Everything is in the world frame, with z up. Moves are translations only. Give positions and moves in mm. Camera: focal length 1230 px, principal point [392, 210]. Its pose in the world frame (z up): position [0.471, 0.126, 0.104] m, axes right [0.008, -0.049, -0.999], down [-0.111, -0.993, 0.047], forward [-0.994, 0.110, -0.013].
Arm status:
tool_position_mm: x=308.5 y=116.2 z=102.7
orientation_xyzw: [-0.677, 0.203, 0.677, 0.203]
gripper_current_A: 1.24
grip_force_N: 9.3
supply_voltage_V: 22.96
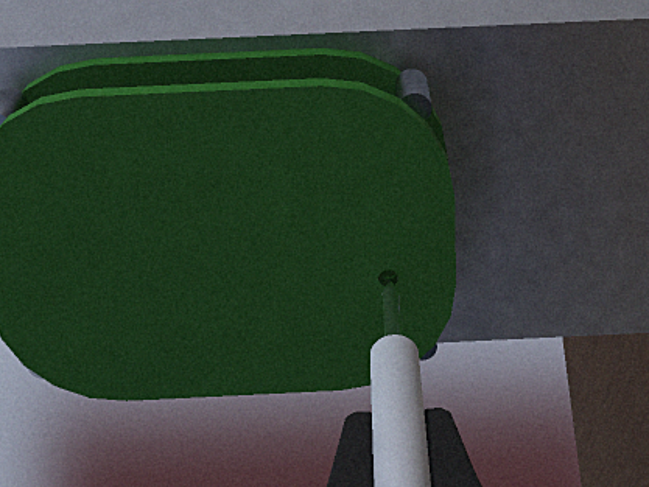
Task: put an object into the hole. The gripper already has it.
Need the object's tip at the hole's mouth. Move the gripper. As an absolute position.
x=307.4 y=116.7 z=102.9
